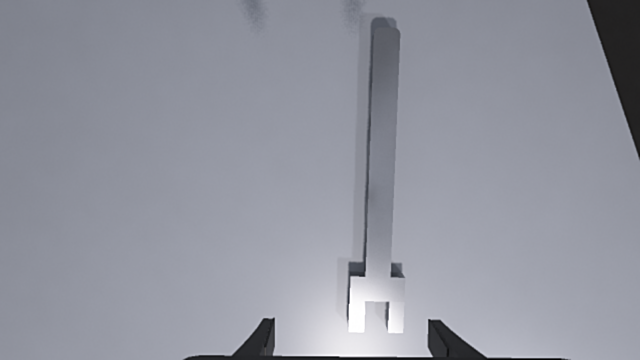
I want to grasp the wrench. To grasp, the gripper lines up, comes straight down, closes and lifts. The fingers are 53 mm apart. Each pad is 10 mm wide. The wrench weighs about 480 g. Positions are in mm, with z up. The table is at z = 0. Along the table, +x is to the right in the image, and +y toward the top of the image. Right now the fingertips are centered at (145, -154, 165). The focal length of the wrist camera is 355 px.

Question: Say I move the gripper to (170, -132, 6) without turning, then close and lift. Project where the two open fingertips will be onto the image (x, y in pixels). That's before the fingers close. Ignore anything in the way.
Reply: (333, 201) and (400, 201)

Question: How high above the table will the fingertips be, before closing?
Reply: 6 mm

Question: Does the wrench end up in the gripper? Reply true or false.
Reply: true

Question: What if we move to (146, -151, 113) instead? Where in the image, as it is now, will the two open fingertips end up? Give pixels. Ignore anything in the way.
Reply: (291, 270) and (399, 271)
